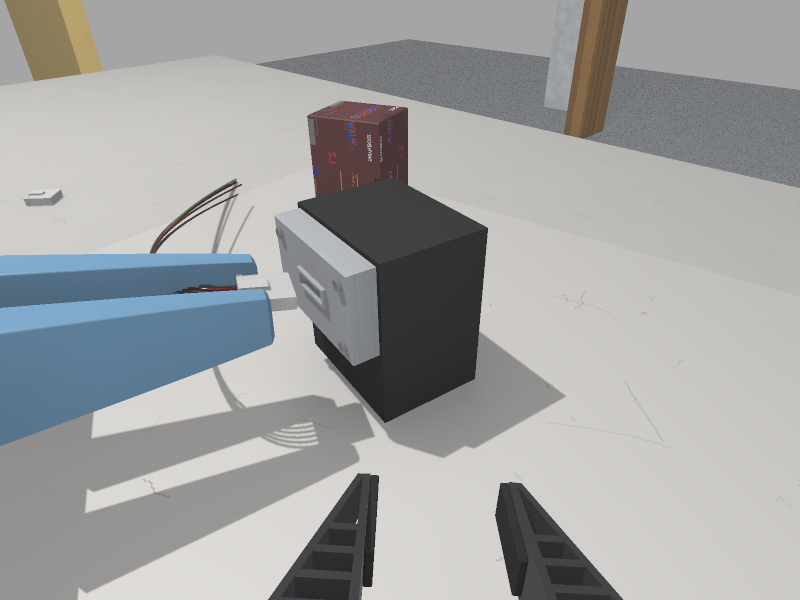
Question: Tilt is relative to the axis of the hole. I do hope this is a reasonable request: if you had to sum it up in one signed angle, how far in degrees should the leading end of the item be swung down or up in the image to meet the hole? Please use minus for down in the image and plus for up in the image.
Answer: +13.9°

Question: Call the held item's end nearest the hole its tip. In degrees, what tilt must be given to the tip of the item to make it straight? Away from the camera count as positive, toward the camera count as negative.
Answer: +8.5°

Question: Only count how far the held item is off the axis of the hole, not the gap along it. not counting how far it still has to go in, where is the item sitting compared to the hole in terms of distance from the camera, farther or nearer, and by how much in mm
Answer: nearer, 3.0 mm

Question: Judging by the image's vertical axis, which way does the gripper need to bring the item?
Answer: Down

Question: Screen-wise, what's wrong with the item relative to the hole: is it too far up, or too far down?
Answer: It's too far up on the screen.

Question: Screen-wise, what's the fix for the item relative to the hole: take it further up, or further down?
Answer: Take it further down on the screen.
